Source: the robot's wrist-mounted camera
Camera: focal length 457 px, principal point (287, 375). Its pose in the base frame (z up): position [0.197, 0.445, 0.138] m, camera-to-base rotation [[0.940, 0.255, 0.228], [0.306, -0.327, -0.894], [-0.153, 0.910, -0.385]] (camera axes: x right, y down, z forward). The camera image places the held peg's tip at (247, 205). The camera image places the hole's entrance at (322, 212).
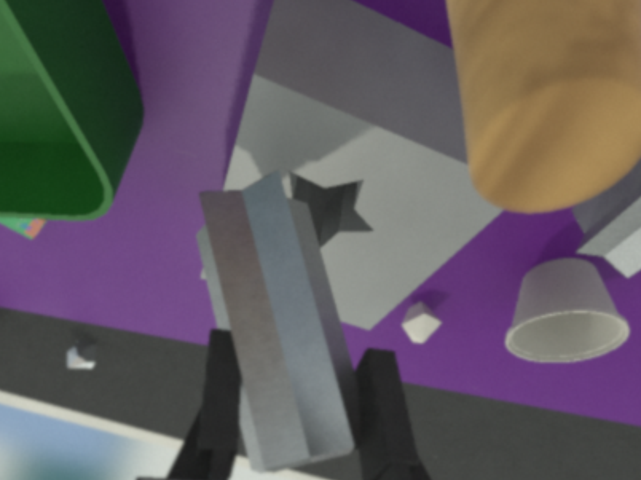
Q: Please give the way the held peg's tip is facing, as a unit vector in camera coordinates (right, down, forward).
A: [-0.24, -0.96, 0.16]
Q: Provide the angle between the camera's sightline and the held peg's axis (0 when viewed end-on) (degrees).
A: 60°
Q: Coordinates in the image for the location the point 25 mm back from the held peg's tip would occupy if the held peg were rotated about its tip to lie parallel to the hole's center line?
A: (227, 287)
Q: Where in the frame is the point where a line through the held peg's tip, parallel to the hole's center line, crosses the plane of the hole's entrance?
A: (256, 165)
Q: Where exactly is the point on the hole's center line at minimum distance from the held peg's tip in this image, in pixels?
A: (316, 250)
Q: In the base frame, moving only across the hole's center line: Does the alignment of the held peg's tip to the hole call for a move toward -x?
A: No
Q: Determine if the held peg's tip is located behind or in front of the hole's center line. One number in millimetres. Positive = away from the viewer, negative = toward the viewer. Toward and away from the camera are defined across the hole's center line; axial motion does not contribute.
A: -11.4
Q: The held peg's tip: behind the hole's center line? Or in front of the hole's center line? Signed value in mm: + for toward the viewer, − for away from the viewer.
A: 11.4
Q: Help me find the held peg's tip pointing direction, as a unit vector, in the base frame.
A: [-0.44, 0.10, -0.89]
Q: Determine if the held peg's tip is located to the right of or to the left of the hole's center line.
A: Left
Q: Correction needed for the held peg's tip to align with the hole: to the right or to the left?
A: Right
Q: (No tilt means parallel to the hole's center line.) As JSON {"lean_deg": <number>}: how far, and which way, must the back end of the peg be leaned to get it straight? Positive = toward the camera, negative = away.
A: {"lean_deg": 11}
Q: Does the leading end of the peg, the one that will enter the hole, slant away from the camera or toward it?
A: toward
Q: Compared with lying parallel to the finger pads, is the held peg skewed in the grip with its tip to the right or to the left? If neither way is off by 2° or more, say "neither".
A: Left
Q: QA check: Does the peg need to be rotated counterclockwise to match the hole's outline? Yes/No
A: No
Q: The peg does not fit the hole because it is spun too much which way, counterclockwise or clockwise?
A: counterclockwise
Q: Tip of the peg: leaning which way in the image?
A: Left
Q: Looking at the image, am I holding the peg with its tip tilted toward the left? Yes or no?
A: Yes
